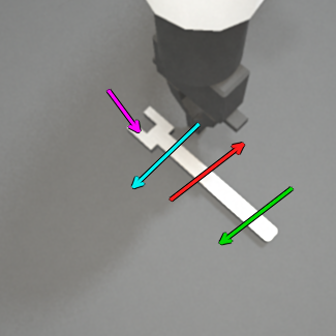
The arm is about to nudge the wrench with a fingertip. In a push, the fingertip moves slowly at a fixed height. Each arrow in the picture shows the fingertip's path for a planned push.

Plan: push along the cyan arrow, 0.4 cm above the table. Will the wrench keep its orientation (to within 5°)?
No.
